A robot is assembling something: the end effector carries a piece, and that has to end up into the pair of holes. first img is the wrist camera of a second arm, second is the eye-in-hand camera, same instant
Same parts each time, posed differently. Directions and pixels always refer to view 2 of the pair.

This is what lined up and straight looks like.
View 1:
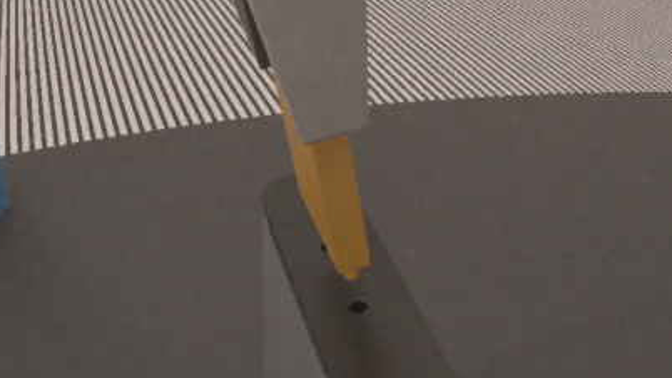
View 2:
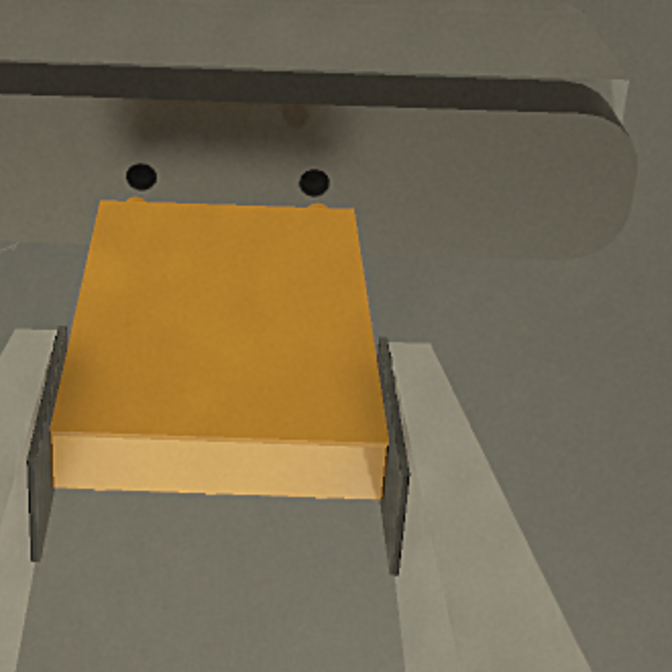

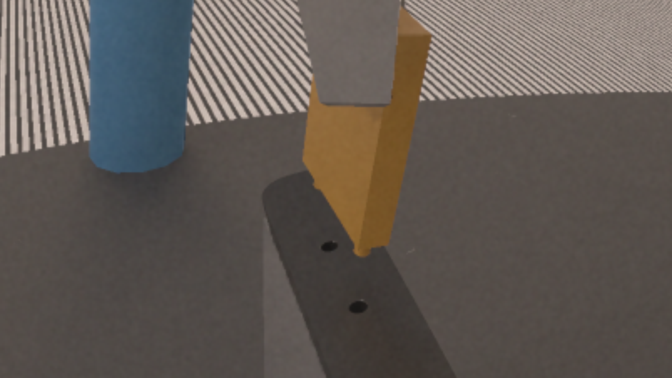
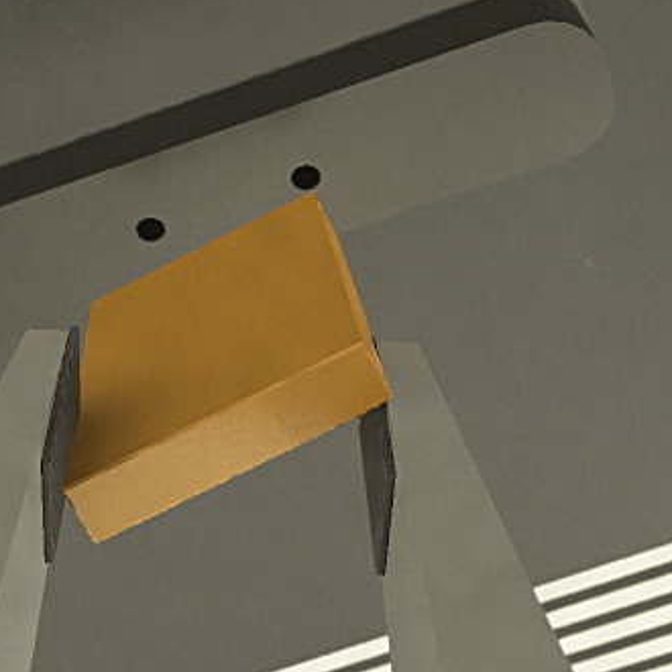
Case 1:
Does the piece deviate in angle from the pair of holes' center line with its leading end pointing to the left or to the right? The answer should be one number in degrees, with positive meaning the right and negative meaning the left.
-1.1
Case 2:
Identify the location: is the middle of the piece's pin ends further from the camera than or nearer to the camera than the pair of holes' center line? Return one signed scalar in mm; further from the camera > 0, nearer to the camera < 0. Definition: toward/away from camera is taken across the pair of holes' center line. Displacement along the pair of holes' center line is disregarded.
-1.8

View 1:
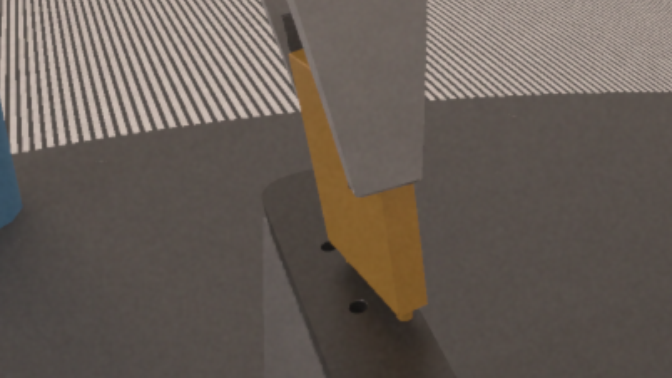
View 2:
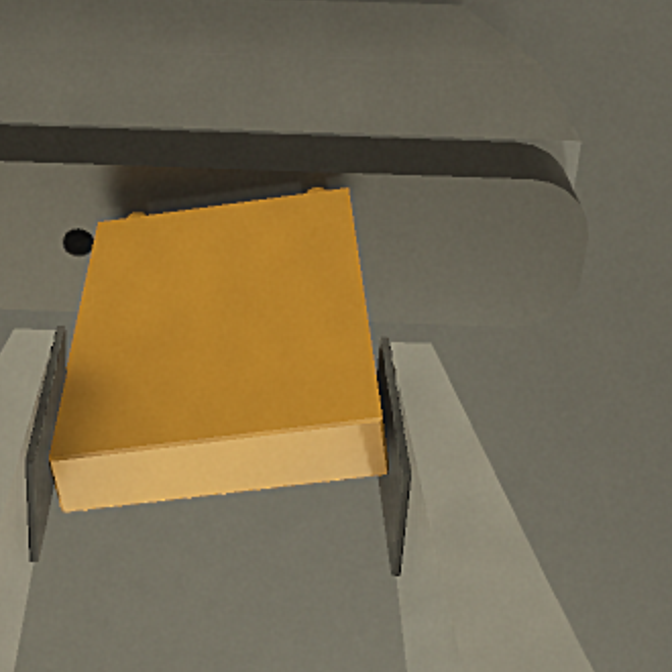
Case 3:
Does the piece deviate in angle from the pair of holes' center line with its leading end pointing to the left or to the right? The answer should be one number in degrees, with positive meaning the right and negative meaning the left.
0.0
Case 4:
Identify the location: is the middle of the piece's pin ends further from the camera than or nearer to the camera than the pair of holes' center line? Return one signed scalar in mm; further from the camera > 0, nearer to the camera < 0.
-8.1
